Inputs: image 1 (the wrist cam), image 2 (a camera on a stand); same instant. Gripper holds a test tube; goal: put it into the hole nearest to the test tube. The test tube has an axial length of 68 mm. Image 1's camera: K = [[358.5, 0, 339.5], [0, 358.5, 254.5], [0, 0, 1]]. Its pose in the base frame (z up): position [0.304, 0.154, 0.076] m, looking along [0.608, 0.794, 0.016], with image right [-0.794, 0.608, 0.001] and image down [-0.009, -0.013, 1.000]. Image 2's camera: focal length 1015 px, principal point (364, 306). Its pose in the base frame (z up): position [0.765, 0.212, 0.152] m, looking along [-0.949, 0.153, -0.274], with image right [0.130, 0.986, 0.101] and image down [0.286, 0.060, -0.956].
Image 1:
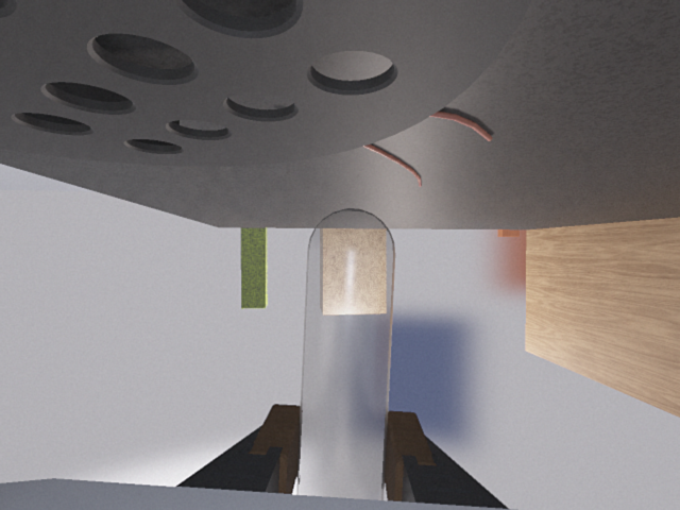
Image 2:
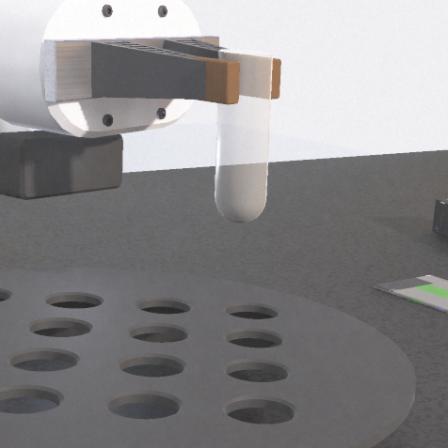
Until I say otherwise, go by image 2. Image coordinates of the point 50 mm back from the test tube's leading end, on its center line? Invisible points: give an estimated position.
(244, 98)

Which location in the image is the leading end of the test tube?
(239, 221)

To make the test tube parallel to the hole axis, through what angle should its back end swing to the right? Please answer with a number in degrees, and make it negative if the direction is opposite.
+2

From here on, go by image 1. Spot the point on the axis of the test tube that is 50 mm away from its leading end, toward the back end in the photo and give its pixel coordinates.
(343, 418)

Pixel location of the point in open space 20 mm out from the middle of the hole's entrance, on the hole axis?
(352, 152)

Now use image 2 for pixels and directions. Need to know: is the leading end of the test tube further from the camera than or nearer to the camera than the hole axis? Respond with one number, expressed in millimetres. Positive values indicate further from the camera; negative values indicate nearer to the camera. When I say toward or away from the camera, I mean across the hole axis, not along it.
+5

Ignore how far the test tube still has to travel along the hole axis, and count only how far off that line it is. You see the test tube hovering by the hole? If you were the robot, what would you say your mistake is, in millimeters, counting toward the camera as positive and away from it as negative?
-5 mm

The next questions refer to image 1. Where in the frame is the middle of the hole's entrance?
(352, 75)

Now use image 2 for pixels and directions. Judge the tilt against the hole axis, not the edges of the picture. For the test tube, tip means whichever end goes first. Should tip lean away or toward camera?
toward

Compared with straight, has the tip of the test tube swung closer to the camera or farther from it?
farther

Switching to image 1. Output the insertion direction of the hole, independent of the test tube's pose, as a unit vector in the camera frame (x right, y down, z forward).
[0.00, -1.00, -0.02]

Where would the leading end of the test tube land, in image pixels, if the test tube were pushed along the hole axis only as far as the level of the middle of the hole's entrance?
(353, 56)

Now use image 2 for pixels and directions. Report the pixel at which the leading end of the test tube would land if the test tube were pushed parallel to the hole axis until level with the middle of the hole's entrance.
(234, 305)

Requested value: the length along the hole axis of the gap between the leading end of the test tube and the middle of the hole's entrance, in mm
36 mm

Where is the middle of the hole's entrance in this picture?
(252, 310)

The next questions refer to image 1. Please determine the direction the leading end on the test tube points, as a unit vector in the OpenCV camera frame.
[0.05, -1.00, -0.01]

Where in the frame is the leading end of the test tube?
(353, 209)
